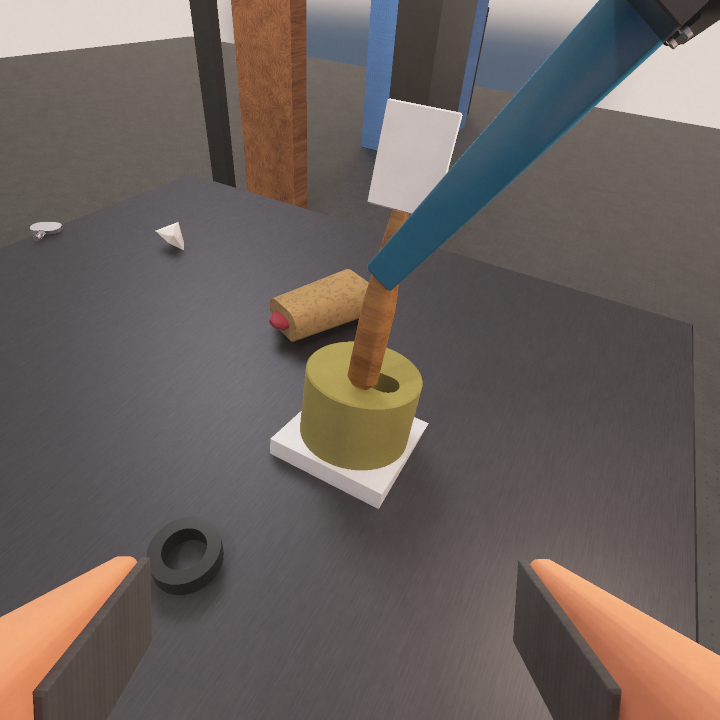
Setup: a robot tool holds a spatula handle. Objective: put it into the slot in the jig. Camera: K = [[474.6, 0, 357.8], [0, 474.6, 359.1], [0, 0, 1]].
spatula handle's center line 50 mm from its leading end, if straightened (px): [377, 294]
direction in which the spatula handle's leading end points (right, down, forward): [-0.19, 0.88, 0.44]
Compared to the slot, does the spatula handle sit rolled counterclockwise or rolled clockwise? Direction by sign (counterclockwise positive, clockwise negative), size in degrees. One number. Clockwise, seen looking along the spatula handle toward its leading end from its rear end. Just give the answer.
3
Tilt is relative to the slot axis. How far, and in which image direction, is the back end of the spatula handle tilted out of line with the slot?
2° to the right
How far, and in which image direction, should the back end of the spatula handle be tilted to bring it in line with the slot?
2° to the left
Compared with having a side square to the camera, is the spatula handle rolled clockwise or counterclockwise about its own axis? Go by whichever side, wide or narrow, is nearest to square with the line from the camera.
clockwise
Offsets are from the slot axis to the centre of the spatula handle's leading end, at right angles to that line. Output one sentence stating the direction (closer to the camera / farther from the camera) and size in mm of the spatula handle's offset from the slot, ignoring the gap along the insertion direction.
The spatula handle is 11 mm closer to the camera.
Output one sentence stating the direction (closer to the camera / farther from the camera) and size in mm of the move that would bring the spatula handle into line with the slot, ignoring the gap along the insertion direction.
Move it 11 mm farther from the camera.
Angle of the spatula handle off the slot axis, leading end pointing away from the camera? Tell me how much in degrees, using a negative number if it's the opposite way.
-6
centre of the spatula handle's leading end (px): [360, 385]
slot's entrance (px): [381, 382]
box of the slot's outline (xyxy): [362, 372, 399, 392]
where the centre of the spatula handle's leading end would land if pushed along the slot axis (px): [360, 389]
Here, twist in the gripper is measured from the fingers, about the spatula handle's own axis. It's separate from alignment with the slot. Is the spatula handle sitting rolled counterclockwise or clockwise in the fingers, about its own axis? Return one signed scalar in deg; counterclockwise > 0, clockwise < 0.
0
